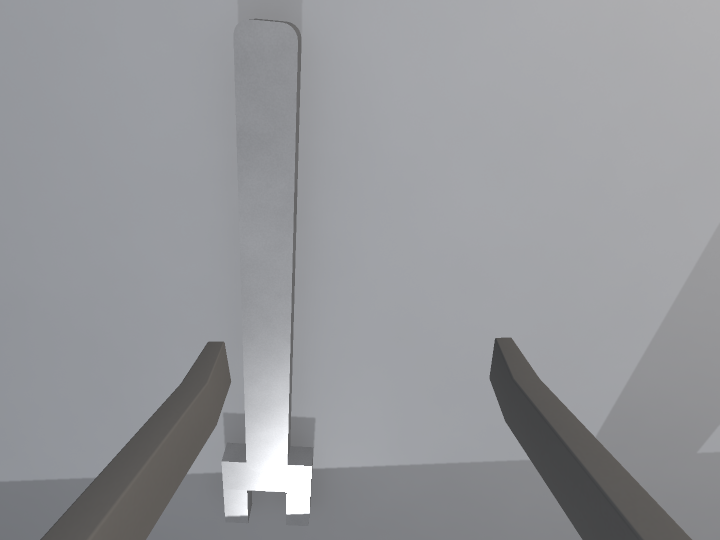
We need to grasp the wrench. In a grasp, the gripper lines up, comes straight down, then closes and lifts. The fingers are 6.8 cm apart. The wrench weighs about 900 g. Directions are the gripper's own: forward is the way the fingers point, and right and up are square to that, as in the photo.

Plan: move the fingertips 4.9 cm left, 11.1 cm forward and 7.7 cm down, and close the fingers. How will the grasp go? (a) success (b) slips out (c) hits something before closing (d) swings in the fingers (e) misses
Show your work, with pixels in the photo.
Open fingertips: (203, 347) and (332, 345)
Their height above the table: 0.7 cm
Way in: clear.
The fingers overlap it by 0.7 cm from their tips.
Width at the pads: 2.5 cm
Once gripped, the pads press on it about 5° from head-on.
Weight: about 900 g
Center of mass: (268, 353), 0.5 cm horizontally from the middle of where it's gripped
The pads can hold that.
Answer: a

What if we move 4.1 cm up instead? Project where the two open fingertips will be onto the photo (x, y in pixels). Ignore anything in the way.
(202, 211) and (513, 207)

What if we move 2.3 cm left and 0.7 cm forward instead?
(147, 348) and (400, 344)

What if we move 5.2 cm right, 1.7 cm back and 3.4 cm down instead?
(432, 504) and (692, 500)

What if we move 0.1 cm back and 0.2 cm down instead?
(228, 372) and (492, 368)

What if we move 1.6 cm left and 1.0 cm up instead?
(157, 330) and (431, 327)

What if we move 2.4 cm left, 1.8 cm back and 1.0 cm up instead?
(93, 378) and (408, 374)

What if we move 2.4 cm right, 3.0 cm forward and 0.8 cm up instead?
(326, 279) and (550, 276)
